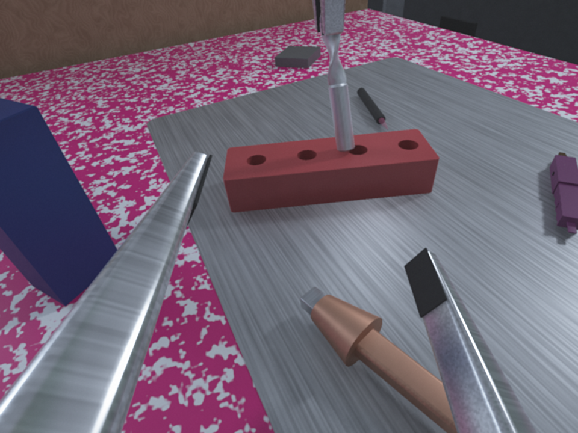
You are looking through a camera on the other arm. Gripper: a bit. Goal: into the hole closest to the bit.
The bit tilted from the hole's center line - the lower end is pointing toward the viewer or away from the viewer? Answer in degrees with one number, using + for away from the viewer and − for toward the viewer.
-13

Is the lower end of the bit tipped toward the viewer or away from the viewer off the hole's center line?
toward

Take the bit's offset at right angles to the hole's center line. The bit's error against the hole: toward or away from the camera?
Toward

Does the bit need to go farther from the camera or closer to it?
Farther from the camera, by 2 mm.

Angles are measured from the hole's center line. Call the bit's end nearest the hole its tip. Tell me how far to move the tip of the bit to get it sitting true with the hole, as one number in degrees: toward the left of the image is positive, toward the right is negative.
9°
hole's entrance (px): x=357, y=149
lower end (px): x=346, y=149
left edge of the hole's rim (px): x=347, y=149
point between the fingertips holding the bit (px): x=329, y=32
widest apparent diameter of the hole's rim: 20 px
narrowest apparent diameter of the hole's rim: 10 px
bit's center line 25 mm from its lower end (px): x=341, y=112
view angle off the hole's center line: 60°
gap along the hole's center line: 1 mm
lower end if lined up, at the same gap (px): x=357, y=147
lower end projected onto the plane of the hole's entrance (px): x=346, y=151
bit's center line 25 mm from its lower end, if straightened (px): x=347, y=114
